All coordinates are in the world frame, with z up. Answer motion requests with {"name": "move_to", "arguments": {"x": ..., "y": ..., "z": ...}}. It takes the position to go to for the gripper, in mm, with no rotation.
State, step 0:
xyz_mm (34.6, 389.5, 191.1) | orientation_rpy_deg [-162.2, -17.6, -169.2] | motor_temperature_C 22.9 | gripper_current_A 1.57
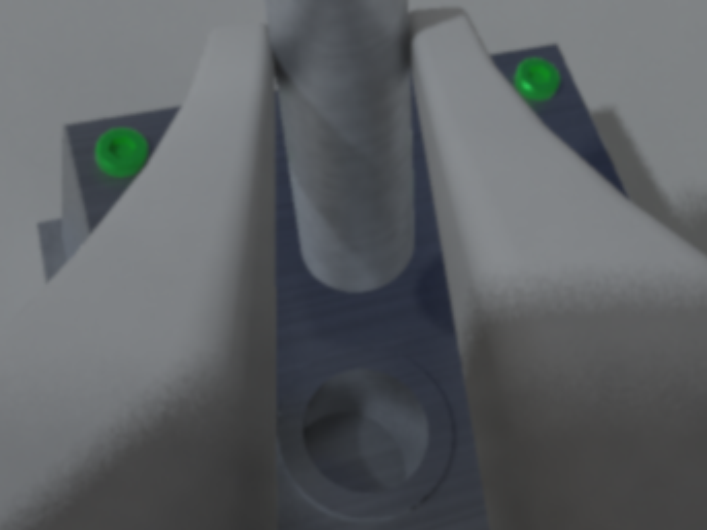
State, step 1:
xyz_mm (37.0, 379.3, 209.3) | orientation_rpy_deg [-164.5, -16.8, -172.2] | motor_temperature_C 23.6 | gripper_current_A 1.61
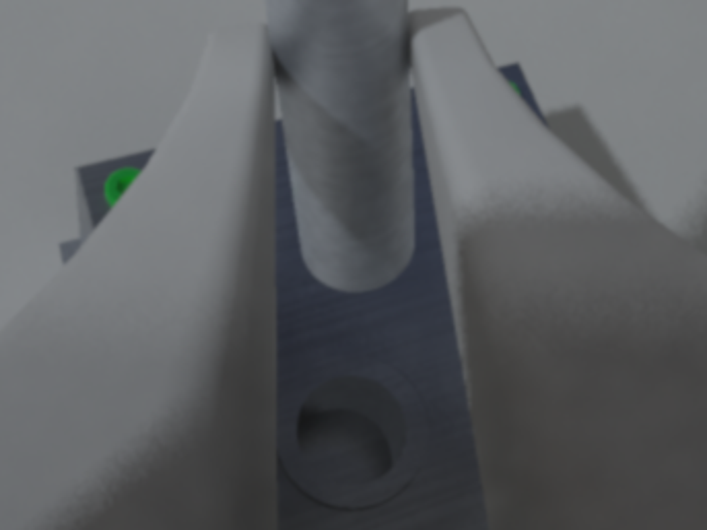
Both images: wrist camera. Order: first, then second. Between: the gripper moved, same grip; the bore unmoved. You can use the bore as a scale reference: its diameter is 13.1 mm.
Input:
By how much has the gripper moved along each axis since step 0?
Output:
(2.4, -10.2, 18.2)
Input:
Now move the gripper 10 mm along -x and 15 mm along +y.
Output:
{"name": "move_to", "arguments": {"x": 27.0, "y": 394.3, "z": 209.3}}
